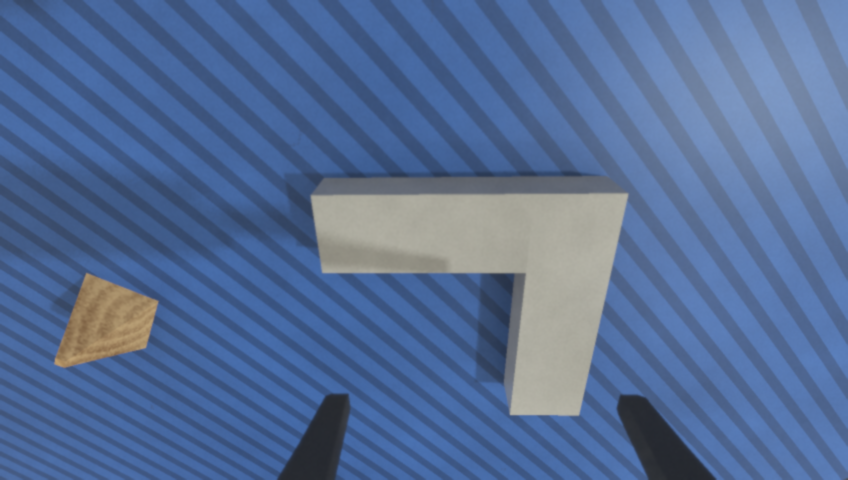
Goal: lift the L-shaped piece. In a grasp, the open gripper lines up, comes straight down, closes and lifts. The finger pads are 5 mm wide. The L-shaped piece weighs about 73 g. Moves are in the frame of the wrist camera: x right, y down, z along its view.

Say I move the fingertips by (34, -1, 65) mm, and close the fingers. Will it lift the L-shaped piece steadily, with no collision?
Yes.
